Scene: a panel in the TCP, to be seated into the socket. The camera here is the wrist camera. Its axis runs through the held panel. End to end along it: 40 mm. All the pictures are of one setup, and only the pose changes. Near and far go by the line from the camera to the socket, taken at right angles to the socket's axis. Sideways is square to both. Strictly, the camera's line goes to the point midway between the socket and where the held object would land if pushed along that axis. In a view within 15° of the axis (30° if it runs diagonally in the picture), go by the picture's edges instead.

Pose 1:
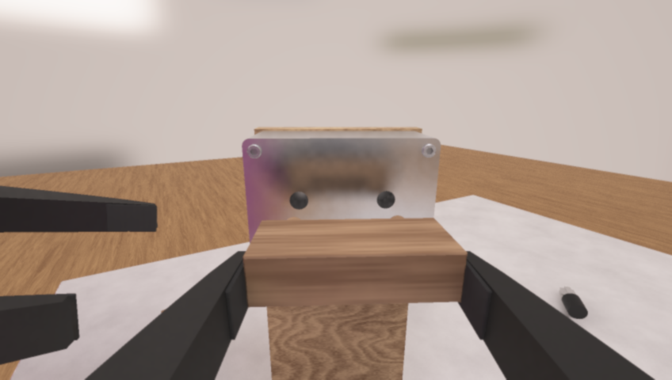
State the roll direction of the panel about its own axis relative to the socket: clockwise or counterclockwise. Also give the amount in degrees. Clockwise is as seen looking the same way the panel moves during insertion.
0 degrees
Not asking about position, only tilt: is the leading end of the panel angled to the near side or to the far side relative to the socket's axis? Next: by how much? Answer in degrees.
far side, 1 degree
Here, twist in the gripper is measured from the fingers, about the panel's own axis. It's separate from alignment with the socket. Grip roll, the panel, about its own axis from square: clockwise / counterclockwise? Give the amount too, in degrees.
0 degrees

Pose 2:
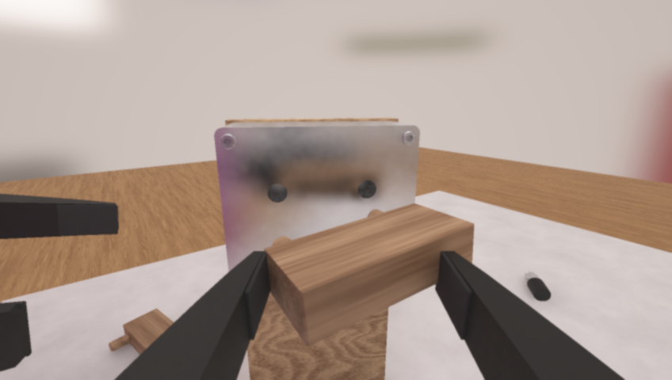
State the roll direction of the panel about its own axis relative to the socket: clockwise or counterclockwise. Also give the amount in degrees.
counterclockwise, 4 degrees
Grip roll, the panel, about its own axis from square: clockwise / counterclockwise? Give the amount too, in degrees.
counterclockwise, 5 degrees

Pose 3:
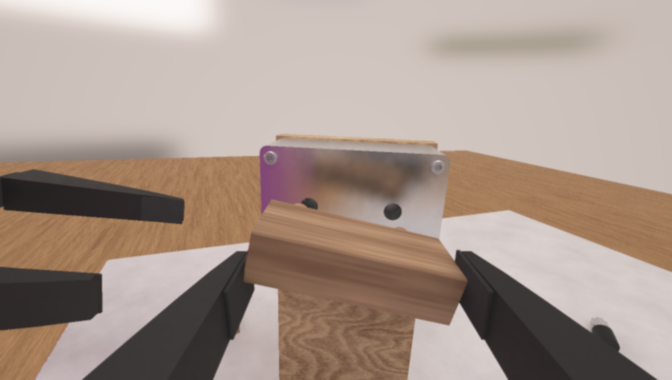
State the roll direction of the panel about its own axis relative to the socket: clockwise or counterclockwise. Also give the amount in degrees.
clockwise, 12 degrees
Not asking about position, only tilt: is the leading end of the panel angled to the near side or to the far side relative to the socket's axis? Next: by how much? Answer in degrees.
0 degrees
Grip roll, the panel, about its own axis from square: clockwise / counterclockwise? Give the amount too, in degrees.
clockwise, 14 degrees

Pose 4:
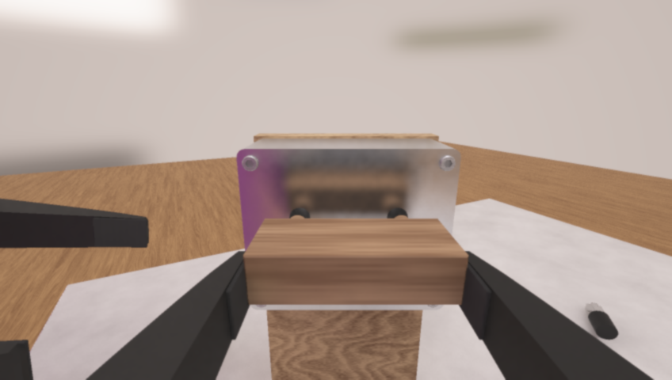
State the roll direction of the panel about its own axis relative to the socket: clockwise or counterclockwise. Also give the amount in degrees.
0 degrees
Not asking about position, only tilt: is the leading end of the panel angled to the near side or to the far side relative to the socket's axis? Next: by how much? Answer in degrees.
0 degrees
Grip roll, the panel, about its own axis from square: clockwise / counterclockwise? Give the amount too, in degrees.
0 degrees

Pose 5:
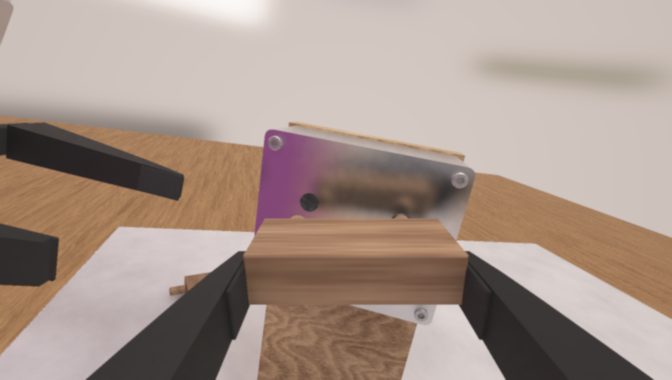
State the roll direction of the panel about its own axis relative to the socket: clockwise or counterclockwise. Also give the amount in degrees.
counterclockwise, 9 degrees
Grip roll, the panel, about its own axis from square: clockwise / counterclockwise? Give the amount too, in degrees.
0 degrees

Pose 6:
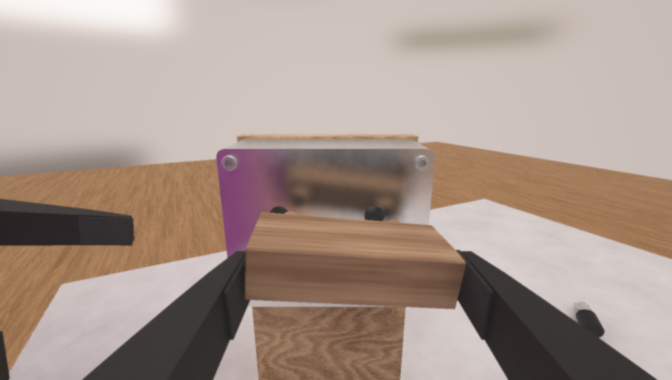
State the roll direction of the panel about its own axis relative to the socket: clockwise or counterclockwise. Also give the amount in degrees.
clockwise, 6 degrees
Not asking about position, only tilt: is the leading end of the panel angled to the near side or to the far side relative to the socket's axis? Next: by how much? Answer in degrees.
0 degrees
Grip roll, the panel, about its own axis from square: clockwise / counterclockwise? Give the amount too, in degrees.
clockwise, 6 degrees

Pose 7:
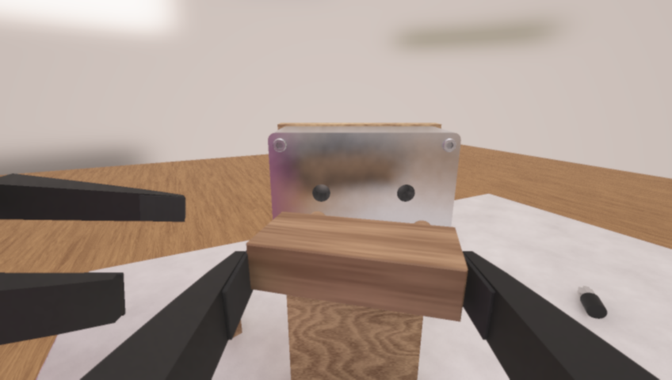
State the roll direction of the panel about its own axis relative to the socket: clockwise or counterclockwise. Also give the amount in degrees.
0 degrees
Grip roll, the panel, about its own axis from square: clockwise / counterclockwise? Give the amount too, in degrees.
0 degrees

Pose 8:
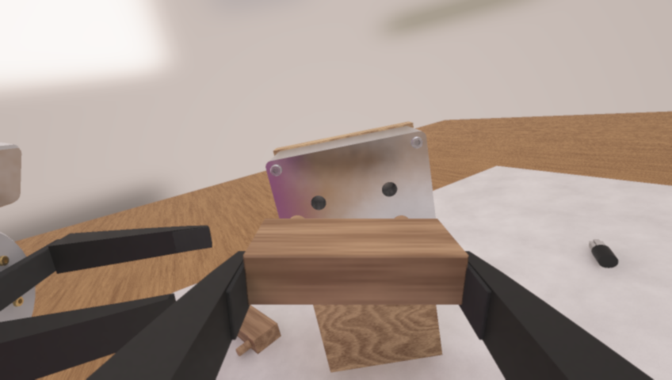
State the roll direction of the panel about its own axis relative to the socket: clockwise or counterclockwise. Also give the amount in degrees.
clockwise, 11 degrees
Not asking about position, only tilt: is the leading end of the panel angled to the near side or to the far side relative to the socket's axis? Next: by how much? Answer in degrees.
0 degrees
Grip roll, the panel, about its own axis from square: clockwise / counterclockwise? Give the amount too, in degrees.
0 degrees
